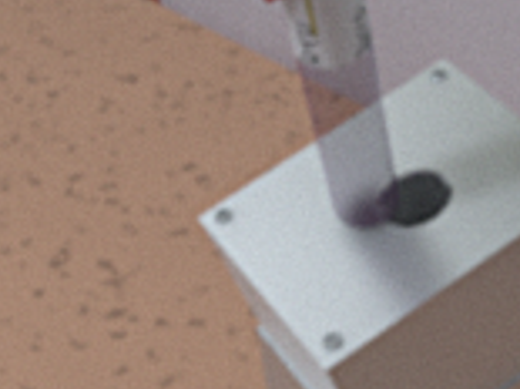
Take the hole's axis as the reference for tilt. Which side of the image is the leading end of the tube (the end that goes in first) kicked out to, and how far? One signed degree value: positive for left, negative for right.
7°
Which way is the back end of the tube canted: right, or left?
It's canted right.
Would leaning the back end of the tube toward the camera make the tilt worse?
Yes
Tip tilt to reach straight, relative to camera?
5° toward the camera.
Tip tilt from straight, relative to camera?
5° away from the camera.
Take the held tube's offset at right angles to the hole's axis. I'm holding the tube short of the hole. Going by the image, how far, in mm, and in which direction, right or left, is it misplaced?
12 mm, left
